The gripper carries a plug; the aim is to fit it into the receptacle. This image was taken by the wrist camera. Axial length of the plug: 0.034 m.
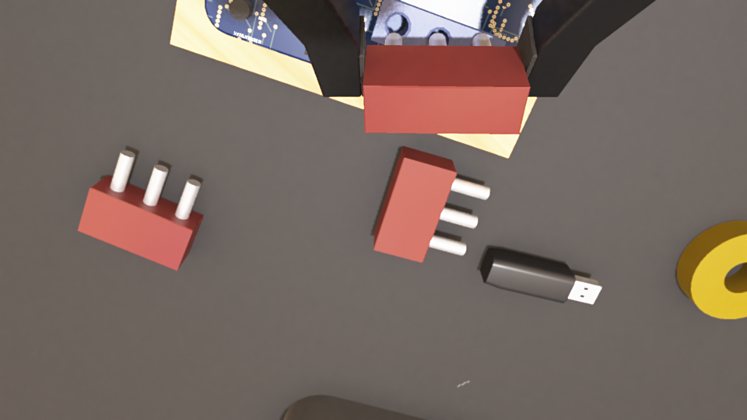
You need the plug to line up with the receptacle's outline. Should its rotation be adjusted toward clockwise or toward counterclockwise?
It should be adjusted toward clockwise.
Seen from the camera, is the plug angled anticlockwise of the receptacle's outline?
Yes
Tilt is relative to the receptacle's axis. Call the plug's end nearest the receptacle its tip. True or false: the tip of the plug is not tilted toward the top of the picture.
False
